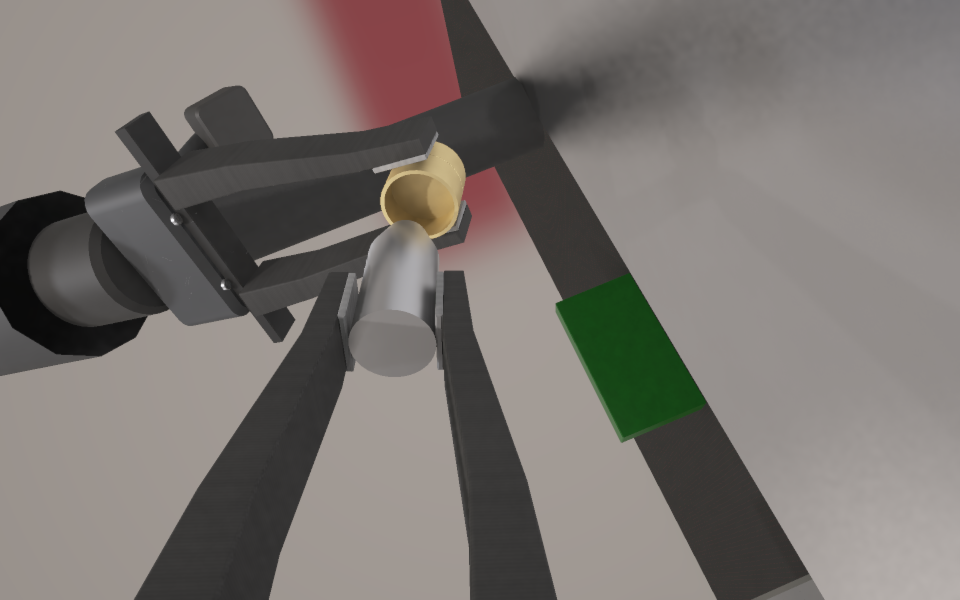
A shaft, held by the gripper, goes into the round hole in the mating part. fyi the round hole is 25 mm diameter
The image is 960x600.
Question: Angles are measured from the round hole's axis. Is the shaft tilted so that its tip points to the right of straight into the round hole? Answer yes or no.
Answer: no

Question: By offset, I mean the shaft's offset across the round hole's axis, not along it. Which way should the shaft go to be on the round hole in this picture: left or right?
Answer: right

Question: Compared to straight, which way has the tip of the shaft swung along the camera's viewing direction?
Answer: Away from the camera

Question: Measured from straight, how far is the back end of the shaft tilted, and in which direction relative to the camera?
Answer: 6°, toward the camera

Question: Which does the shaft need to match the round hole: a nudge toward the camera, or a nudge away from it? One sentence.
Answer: It needs a nudge toward the camera.

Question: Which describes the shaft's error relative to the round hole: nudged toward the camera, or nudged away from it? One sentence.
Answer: It's nudged away from the camera.
